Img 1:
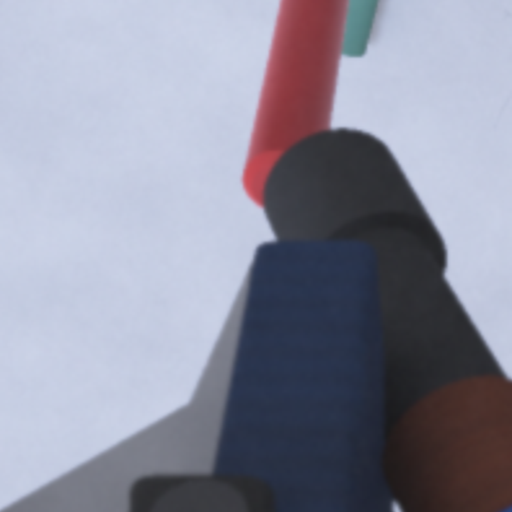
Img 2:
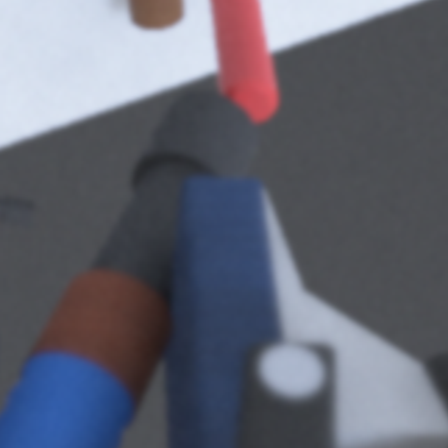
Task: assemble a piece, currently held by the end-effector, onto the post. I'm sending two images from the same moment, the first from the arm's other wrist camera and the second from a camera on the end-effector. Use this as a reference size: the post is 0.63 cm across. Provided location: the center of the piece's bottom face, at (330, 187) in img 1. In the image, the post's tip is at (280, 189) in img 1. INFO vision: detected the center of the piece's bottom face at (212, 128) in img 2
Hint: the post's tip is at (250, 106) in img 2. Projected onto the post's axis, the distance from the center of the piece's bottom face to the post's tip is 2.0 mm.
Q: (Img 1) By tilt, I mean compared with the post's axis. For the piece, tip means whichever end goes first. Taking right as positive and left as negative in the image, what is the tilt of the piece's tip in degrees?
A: -21°

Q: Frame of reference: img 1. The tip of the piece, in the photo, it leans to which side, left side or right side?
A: left

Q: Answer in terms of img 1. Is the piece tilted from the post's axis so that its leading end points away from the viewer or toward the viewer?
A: away

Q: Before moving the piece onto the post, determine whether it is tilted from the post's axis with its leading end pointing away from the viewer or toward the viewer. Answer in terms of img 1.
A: away

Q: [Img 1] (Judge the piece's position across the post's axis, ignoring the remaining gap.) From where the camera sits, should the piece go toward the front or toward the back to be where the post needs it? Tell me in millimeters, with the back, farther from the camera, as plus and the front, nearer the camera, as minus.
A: +3 mm

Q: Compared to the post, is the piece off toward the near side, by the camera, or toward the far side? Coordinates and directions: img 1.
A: Toward the near side, 3 mm.
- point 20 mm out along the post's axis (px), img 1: (249, 365)
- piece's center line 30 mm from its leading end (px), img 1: (470, 455)
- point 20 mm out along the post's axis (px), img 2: (268, 234)
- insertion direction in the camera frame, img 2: [-0.02, -0.71, 0.70]
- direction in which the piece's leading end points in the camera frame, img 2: [0.35, -0.66, 0.66]
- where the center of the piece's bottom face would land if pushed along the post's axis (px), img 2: (211, 117)
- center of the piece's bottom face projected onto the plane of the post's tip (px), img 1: (332, 171)

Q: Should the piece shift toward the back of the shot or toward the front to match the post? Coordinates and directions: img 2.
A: Toward the front

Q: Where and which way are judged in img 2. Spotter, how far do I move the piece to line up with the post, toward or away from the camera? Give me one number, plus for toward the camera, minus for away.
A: +1 mm

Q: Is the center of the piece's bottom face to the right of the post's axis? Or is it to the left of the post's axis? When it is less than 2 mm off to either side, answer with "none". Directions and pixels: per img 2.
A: left

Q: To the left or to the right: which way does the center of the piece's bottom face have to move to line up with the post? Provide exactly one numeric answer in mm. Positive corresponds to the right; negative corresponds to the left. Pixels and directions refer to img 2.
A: 4
